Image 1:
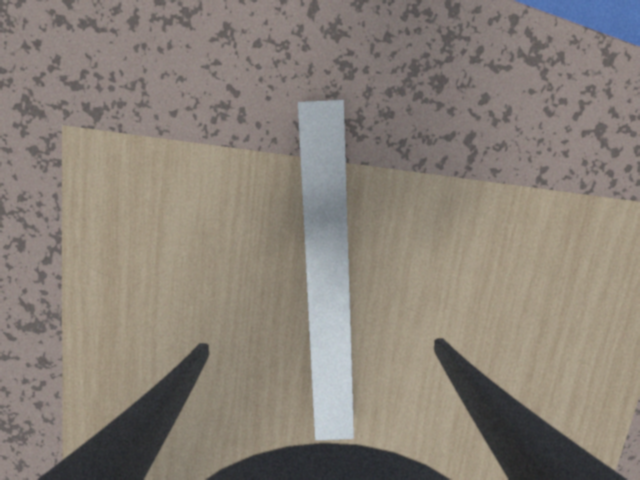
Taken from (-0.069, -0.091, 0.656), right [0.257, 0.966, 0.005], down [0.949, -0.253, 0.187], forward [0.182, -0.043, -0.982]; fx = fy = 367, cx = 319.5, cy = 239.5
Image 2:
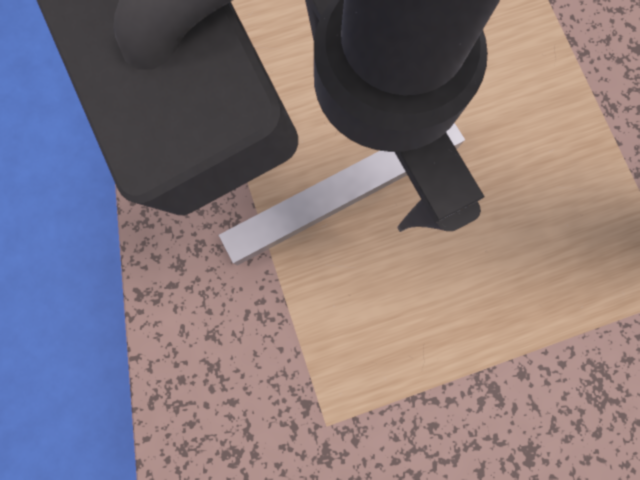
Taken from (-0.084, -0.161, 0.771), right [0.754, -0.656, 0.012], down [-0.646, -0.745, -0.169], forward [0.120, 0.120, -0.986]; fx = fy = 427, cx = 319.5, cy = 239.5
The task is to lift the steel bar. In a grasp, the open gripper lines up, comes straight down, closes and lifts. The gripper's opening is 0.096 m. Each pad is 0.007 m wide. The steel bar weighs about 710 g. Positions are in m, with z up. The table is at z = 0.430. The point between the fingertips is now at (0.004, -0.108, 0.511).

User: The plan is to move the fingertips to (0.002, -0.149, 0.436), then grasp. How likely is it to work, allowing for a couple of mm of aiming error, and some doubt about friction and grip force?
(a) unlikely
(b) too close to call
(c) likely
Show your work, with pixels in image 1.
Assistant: Open fingertips: (181, 305) and (333, 302)
Their height above the table: 0.006 m
Way in: a finger hits the steel bar at (334, 313).
Answer: a

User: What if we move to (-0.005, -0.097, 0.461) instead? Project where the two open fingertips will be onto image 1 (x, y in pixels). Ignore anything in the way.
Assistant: (249, 287) and (422, 284)

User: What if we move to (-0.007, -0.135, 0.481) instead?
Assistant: (169, 315) and (359, 311)

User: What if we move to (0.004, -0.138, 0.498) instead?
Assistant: (155, 352) and (362, 348)

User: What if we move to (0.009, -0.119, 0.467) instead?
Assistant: (217, 324) and (392, 320)

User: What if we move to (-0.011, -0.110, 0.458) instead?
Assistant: (225, 281) and (396, 278)

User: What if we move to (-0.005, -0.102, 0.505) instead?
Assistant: (221, 323) and (440, 318)

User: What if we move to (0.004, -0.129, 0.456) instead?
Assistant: (202, 312) and (369, 309)

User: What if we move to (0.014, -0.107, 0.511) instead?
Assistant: (219, 370) and (441, 366)
